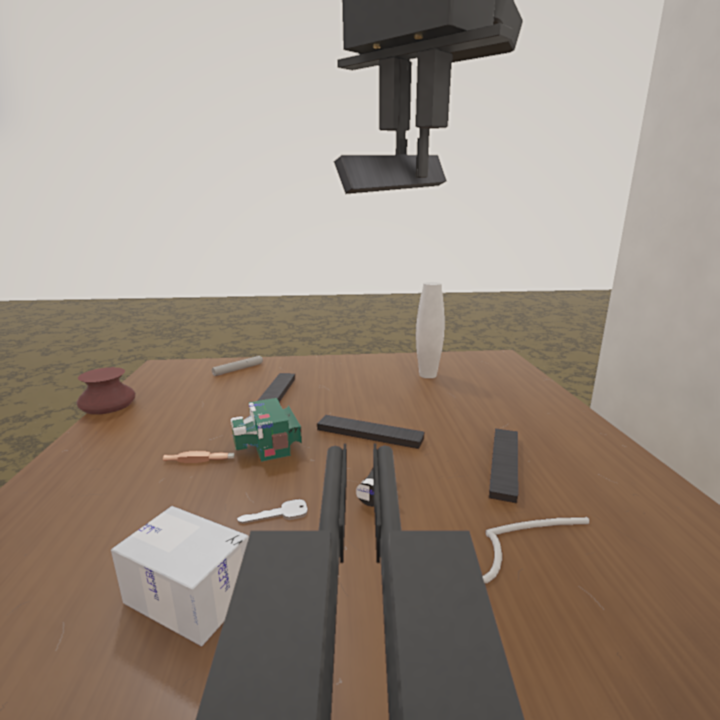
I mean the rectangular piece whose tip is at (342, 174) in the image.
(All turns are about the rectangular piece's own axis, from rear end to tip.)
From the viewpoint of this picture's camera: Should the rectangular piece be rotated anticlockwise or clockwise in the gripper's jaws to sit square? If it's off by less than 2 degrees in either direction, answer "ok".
Clockwise
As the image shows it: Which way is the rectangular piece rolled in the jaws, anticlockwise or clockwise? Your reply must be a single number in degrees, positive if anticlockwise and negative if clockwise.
+27
